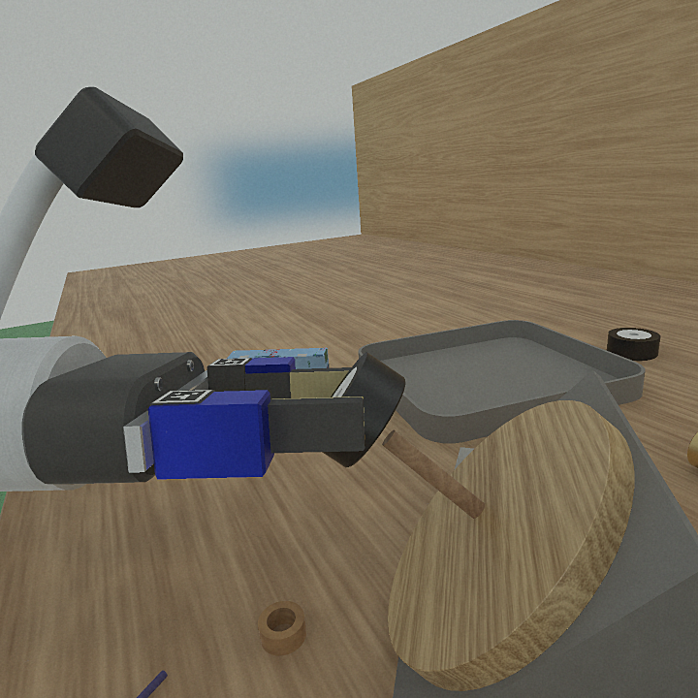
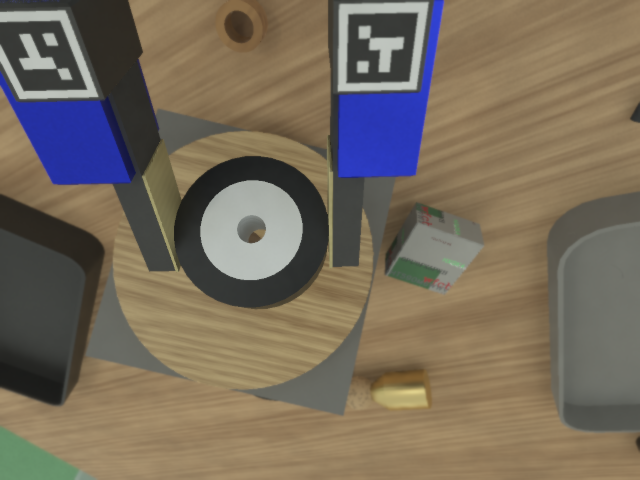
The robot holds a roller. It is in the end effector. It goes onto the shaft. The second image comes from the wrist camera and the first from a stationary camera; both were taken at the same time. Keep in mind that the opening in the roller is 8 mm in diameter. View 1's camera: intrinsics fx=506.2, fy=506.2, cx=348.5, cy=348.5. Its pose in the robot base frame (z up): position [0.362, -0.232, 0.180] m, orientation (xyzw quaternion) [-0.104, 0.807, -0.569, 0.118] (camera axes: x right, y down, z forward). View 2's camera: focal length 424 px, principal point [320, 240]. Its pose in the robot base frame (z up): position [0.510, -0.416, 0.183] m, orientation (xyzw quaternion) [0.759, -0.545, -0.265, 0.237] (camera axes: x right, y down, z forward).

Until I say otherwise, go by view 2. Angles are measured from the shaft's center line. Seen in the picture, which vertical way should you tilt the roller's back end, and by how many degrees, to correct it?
Down, 5°
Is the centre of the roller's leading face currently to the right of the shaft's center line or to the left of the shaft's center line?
Right
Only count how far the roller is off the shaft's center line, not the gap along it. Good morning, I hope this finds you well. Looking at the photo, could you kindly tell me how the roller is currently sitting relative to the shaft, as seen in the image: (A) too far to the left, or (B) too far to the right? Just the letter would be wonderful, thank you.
B
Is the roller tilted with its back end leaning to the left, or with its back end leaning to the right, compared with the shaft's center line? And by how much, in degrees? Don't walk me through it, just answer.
Left, 2 degrees
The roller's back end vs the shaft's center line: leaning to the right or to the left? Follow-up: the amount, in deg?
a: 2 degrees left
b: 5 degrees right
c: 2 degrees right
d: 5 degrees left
a
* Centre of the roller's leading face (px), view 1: [375, 422]
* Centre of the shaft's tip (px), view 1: [388, 437]
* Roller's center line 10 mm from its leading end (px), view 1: [354, 408]
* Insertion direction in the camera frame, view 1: [0.77, 0.63, 0.04]
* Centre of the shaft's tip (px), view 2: [249, 242]
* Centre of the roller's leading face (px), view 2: [260, 241]
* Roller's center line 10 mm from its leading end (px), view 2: [256, 235]
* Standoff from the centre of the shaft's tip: 7.1 mm
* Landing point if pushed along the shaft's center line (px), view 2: [262, 243]
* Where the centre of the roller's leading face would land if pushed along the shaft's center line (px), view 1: [388, 433]
